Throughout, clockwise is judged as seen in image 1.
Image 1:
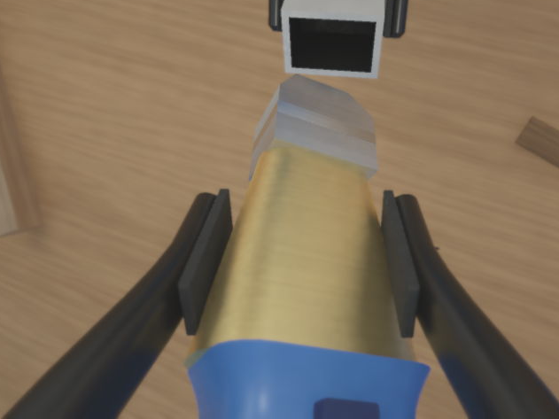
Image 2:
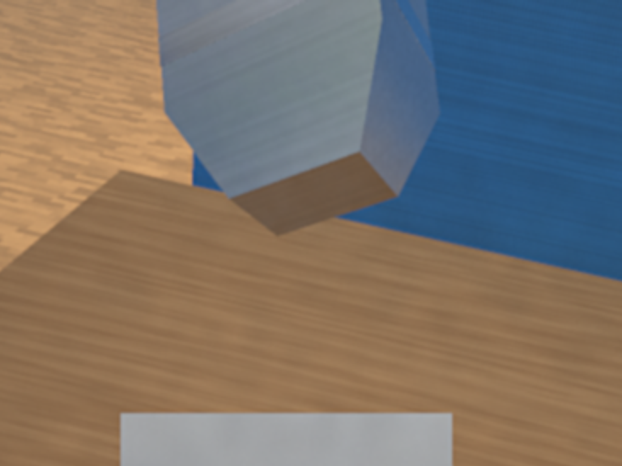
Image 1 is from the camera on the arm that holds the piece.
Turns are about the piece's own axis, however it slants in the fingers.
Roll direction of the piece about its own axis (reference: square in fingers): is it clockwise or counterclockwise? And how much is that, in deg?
26 degrees clockwise
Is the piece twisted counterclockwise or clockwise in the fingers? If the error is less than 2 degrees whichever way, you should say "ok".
clockwise
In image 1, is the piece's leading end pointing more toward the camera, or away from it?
away
